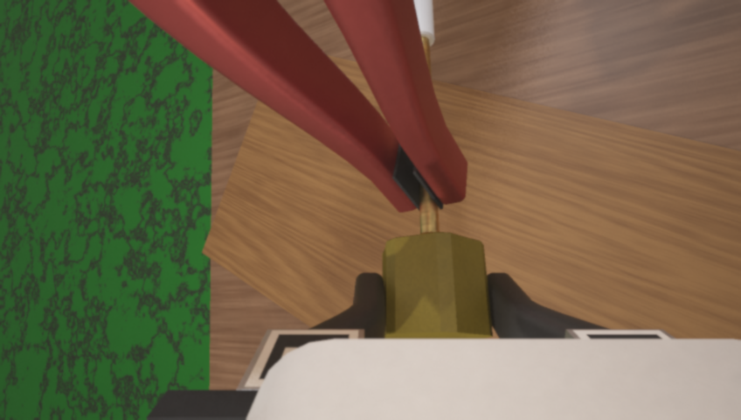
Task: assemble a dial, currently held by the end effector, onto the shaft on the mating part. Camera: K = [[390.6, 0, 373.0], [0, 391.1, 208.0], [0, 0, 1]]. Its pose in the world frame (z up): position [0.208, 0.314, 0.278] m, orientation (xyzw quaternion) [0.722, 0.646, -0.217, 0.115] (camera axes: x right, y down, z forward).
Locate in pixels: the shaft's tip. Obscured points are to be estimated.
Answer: (429, 233)
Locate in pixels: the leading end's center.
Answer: (431, 248)
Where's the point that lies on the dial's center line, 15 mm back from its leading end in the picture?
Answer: (433, 302)
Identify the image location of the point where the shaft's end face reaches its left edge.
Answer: (420, 234)
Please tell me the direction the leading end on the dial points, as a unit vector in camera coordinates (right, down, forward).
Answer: [0.01, -0.92, 0.39]
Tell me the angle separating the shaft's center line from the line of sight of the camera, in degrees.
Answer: 77
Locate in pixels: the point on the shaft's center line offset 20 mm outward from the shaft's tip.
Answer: (433, 305)
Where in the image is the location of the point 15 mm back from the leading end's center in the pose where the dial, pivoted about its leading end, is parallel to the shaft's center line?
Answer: (433, 303)
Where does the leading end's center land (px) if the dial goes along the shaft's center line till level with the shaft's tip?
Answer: (430, 232)
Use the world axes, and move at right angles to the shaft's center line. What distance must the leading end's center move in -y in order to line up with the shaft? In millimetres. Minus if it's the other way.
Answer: 0.6
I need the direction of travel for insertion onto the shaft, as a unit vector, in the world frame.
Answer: [-0.99, 0.00, -0.15]
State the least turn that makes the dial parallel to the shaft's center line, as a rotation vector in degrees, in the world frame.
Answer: [0, 5, -2]
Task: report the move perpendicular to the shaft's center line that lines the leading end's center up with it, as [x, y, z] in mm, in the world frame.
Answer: [0.2, -0.6, -1.1]
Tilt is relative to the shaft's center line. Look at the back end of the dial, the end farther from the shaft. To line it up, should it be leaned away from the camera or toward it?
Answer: Away
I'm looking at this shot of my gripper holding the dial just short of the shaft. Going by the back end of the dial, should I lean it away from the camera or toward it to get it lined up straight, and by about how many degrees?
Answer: Away from the camera, 6°
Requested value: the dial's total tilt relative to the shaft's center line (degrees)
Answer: 6
